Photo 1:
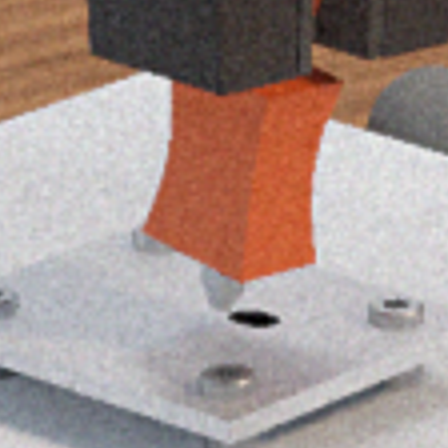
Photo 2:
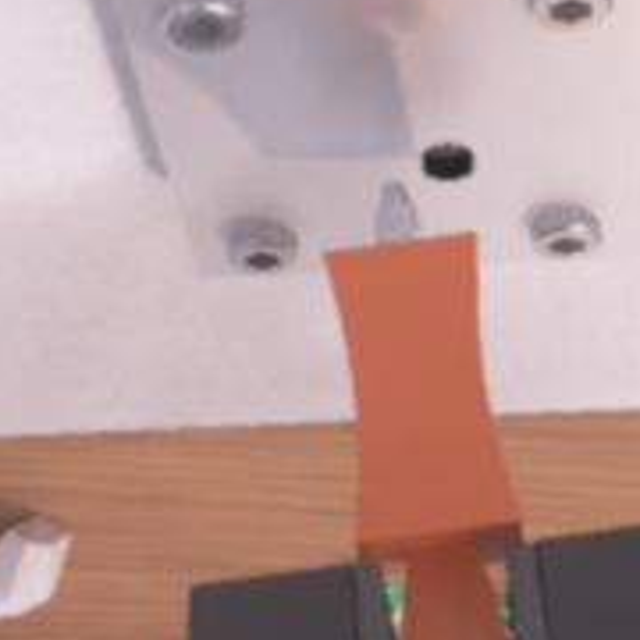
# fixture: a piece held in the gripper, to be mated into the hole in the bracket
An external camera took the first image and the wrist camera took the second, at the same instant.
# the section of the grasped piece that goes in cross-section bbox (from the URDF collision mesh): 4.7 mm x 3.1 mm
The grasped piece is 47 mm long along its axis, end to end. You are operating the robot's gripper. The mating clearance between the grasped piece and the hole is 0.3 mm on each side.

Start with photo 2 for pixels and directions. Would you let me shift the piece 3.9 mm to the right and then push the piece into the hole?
No. Tilt the piece's tail end 5.7 degrees to the left and 8.3 degrees toward the viewer, pivoting on its tip. Then make that move, and push it straight in.

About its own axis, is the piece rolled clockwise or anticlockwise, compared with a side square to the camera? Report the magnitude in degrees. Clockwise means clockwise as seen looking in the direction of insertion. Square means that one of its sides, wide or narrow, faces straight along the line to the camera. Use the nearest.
anticlockwise, 0.3 degrees
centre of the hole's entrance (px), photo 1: (254, 318)
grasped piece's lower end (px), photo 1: (219, 308)
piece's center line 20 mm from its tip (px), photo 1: (249, 108)
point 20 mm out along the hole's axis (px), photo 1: (246, 115)
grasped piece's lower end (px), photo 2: (392, 187)
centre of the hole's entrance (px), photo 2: (447, 162)
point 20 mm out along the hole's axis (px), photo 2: (461, 440)
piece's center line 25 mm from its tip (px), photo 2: (443, 564)
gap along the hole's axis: 2.0 mm
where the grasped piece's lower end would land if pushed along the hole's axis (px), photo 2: (391, 161)
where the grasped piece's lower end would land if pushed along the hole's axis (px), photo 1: (220, 328)
